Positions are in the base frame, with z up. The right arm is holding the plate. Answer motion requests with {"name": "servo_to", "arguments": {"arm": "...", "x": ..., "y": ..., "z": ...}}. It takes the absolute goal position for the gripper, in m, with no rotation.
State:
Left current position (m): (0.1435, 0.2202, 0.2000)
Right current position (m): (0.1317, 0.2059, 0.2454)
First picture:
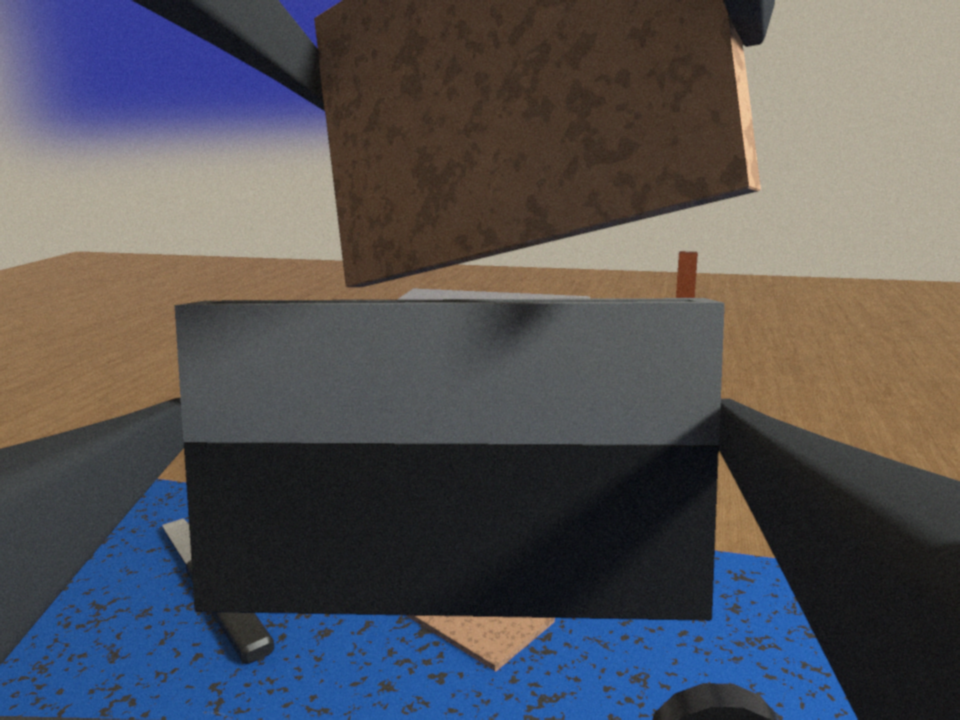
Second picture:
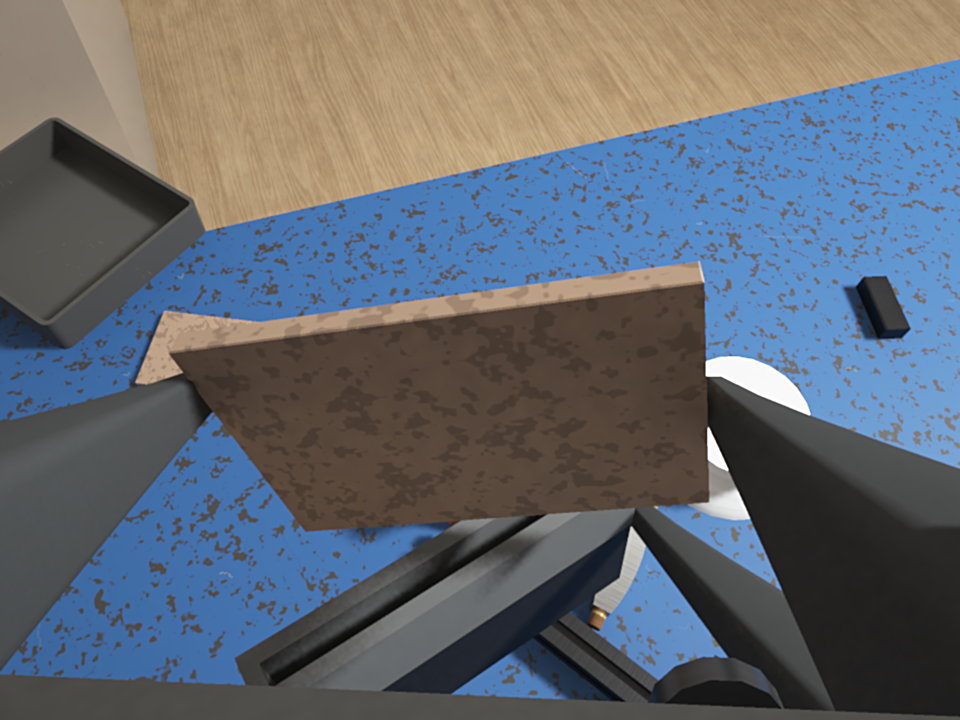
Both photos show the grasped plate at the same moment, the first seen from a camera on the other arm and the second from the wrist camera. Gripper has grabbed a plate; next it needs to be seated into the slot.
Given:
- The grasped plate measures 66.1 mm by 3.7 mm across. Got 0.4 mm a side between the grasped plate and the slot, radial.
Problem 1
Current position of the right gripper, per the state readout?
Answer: (0.1317, 0.2059, 0.2454)
